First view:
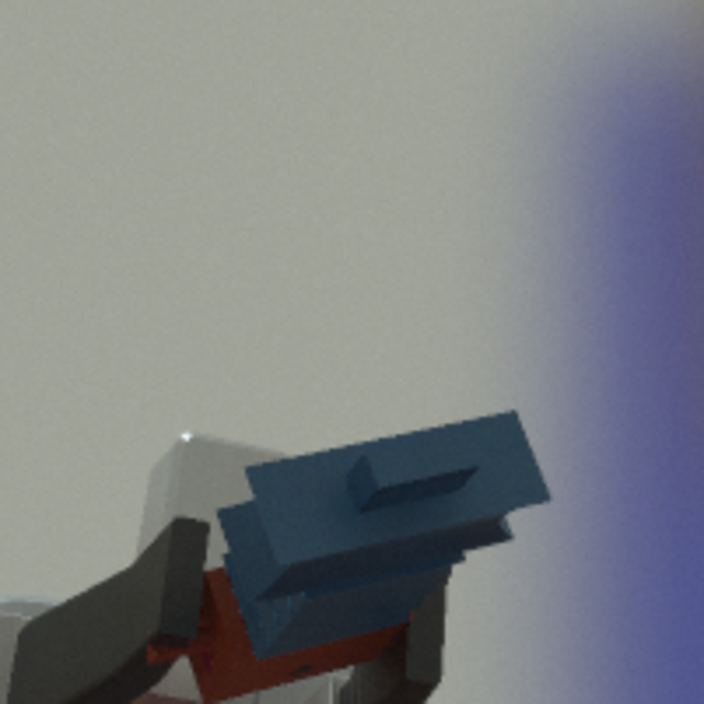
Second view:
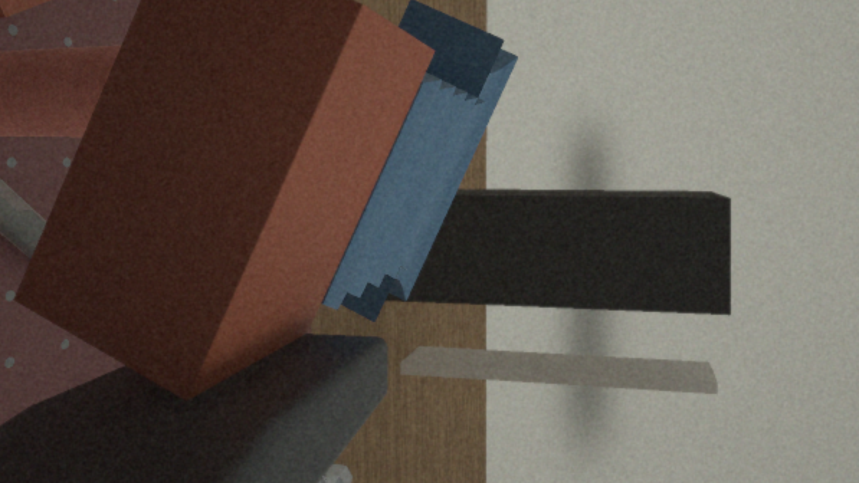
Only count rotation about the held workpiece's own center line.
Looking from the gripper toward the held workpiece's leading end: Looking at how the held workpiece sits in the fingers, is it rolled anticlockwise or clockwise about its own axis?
clockwise
